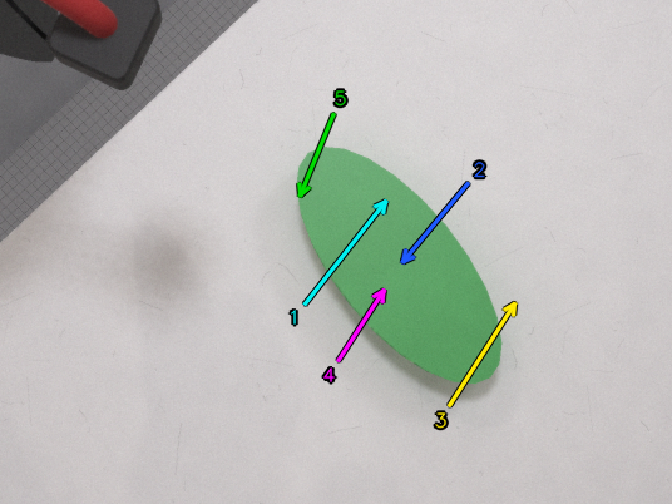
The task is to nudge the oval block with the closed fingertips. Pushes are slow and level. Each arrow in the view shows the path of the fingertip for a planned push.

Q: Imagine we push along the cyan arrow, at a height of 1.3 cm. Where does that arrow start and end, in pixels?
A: From [305, 304] to [385, 201]

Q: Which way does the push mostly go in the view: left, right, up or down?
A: up

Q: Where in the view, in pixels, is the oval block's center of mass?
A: [397, 266]

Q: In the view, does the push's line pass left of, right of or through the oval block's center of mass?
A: Left of it

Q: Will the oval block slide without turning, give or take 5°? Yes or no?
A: No
